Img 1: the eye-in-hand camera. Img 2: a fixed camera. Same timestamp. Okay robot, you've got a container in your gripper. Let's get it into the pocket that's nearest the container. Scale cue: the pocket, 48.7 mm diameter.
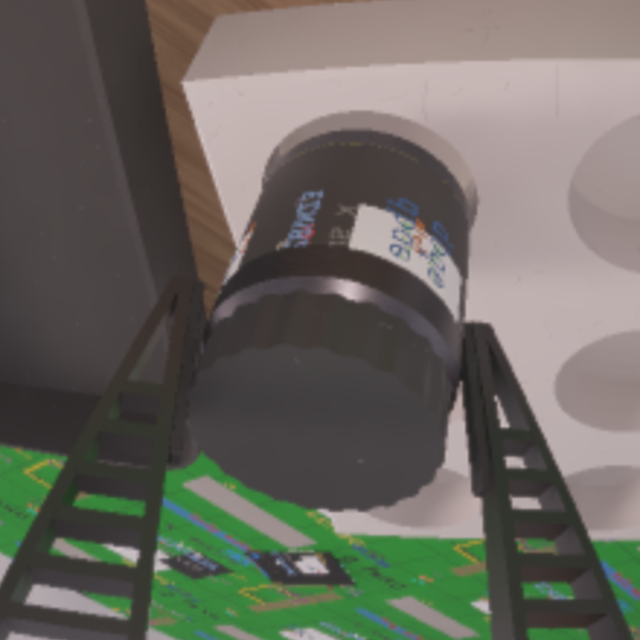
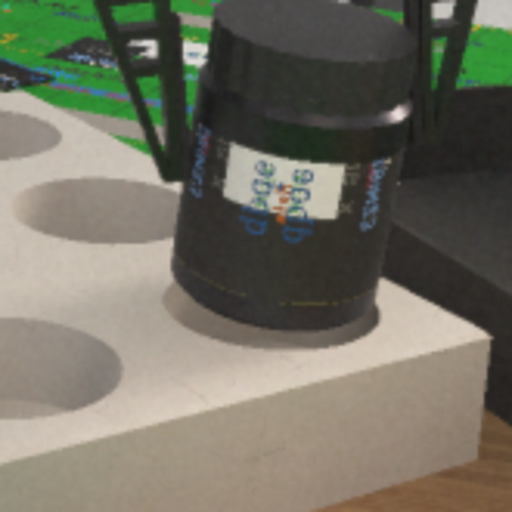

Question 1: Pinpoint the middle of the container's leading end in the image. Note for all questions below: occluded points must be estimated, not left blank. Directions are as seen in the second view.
(272, 286)
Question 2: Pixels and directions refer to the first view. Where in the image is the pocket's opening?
(368, 200)
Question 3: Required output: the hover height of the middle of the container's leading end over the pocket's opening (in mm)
4.3 mm
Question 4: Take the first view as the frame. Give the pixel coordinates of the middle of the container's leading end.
(366, 215)
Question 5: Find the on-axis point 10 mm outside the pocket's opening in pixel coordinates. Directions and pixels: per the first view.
(364, 231)
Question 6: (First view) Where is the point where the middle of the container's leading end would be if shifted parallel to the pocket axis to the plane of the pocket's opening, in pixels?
(368, 203)
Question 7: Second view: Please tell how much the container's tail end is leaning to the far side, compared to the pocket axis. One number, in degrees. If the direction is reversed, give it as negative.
-3.7
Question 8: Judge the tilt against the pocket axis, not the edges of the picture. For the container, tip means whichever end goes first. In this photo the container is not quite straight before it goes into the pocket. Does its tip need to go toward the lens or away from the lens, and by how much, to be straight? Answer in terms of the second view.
Toward the lens, 3.7°
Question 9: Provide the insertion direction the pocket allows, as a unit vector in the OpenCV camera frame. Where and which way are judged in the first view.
[0.15, -0.75, 0.64]
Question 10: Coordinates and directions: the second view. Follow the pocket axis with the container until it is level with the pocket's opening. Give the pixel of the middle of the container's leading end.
(270, 303)
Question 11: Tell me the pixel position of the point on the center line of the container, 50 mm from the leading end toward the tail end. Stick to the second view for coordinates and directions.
(307, 78)
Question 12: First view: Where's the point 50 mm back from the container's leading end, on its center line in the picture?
(325, 385)
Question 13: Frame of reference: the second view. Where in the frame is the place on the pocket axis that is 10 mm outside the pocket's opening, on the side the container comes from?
(274, 263)
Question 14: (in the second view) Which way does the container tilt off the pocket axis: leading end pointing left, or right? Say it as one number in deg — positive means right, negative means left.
-4.5
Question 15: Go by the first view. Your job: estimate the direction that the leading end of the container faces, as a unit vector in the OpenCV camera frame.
[0.18, -0.68, 0.71]
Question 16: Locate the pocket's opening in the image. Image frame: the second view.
(271, 305)
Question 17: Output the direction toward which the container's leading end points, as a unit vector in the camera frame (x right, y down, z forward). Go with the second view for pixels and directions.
[-0.14, 0.93, 0.34]
